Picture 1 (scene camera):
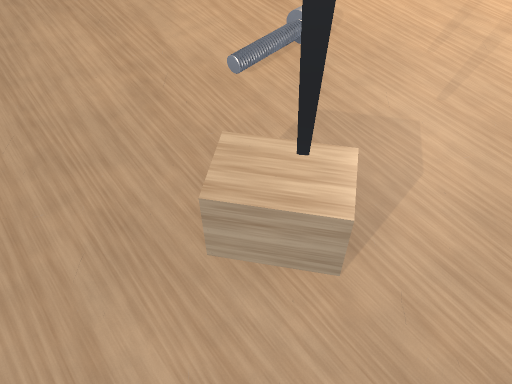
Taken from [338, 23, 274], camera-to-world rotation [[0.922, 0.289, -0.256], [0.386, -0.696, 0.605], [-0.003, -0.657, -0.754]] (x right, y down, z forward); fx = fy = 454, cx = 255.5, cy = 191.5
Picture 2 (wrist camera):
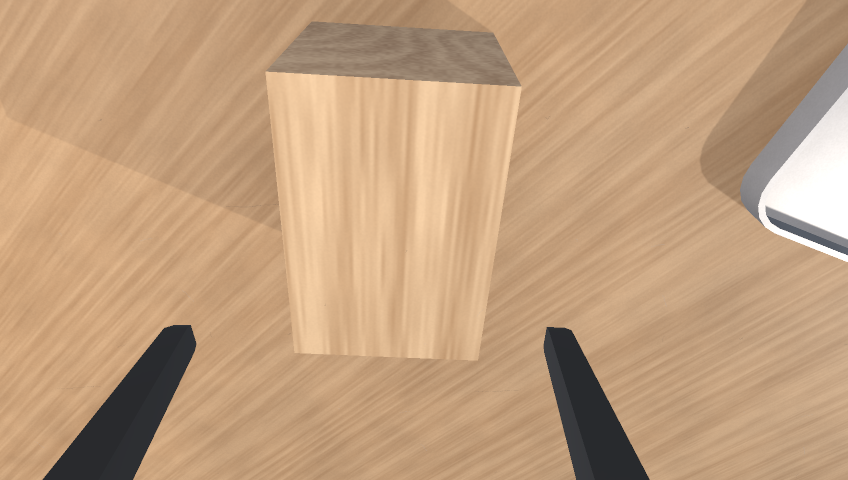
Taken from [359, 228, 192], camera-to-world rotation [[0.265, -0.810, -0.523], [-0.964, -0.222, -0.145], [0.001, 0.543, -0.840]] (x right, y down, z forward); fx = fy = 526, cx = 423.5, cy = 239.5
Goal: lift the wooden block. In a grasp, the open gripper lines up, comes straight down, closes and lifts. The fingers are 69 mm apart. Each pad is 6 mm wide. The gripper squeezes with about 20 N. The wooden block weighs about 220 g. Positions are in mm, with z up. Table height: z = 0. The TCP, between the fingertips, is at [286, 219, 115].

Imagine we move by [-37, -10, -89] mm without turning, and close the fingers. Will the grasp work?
Yes
